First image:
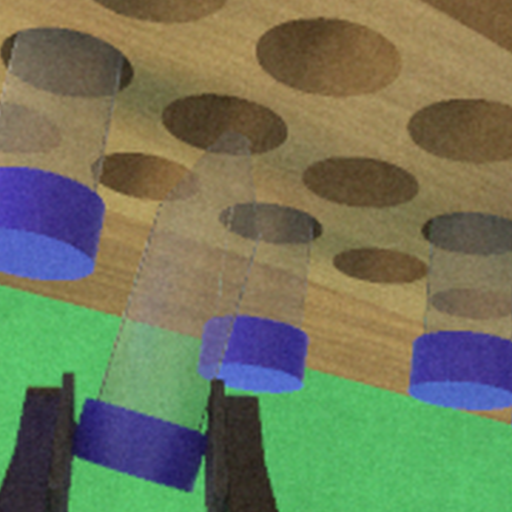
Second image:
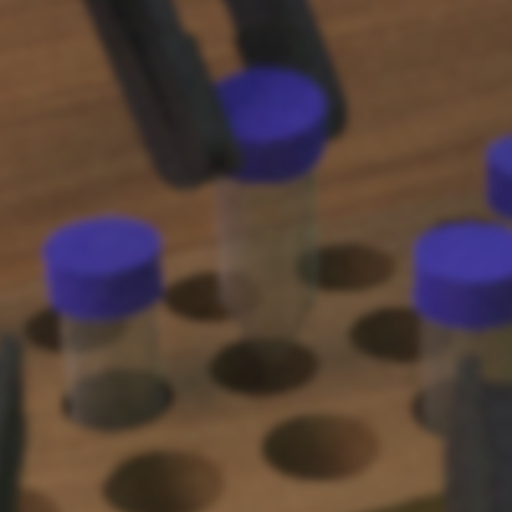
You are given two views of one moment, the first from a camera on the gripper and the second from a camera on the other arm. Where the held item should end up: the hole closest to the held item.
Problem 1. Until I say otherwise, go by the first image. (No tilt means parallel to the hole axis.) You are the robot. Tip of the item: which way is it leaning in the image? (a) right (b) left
a
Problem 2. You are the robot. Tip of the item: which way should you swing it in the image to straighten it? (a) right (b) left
b
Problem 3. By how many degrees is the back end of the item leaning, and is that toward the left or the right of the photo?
8°, toward the left.
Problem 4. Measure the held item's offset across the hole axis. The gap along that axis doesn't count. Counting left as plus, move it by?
1.8 mm
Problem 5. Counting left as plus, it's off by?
-1.8 mm
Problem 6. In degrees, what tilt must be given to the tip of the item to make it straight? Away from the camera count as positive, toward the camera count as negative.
+8°
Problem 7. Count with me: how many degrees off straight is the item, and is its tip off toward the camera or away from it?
8 degrees, toward the camera.
